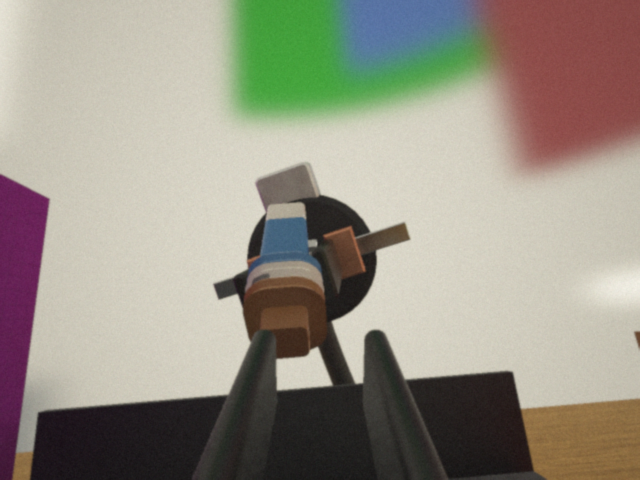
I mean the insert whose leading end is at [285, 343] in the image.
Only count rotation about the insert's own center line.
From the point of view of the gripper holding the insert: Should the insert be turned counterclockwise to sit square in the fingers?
No
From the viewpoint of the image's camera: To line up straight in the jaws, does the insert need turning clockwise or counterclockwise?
Counterclockwise
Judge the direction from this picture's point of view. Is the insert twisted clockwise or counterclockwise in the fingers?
Clockwise
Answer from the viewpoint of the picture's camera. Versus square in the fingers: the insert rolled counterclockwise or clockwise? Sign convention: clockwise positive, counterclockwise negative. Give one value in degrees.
+16
